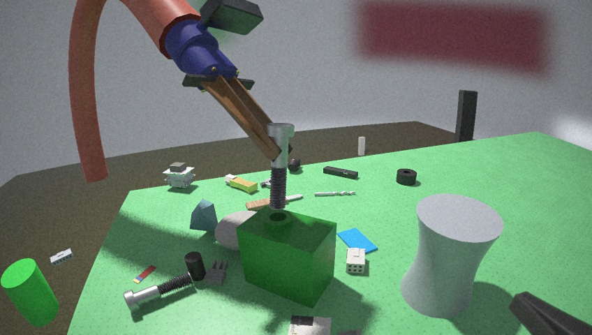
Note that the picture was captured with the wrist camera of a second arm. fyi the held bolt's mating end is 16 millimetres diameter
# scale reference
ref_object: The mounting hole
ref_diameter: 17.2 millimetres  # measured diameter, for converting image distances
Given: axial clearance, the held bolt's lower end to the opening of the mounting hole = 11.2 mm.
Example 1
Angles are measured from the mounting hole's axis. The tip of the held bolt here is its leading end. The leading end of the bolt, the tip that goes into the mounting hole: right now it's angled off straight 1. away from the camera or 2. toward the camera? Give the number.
2
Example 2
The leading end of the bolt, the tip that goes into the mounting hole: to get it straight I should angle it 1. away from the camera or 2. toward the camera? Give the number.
1
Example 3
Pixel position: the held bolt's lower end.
[277, 207]
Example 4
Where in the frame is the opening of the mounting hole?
[277, 216]
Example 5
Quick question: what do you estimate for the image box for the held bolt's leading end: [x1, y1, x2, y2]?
[270, 204, 284, 210]
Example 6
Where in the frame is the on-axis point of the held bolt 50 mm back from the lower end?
[279, 156]
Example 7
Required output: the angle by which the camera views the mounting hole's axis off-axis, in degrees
59 degrees
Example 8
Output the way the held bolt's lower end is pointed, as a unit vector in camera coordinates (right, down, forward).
[-0.05, 0.97, 0.23]
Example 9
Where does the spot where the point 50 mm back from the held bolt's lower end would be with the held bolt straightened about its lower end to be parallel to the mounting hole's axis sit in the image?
[274, 158]
